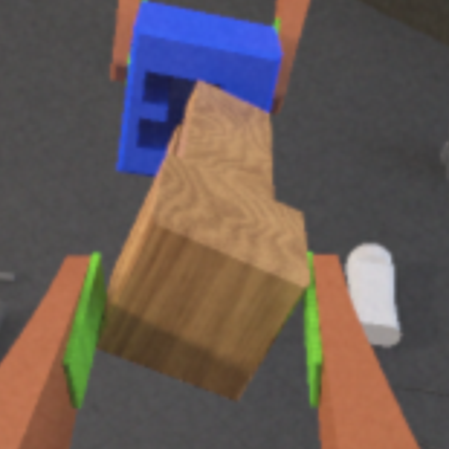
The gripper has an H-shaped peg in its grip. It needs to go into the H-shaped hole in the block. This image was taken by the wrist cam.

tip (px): [218, 129]
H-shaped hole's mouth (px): [179, 116]
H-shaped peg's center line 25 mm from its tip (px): [215, 158]
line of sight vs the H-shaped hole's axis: 20°
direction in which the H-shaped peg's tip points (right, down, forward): [-0.01, -0.54, 0.84]
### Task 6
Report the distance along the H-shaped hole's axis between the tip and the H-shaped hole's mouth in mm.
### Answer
Hard to tell at this size: about 3 to 31 mm. A closer look would help.
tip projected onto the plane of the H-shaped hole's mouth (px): [218, 119]
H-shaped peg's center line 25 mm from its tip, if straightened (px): [219, 158]
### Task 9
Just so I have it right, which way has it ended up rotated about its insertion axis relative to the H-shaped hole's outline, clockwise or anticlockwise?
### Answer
Clockwise
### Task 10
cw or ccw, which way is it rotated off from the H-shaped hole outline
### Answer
cw
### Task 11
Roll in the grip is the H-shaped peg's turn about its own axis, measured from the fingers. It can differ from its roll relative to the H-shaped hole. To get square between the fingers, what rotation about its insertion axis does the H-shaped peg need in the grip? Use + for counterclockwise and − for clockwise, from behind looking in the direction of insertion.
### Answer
27°
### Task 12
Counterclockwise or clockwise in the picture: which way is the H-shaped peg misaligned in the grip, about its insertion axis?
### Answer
clockwise
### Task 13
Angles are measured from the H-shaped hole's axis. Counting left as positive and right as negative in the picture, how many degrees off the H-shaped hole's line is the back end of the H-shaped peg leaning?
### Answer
2°
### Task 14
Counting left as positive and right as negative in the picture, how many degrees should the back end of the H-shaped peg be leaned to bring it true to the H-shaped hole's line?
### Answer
-2°
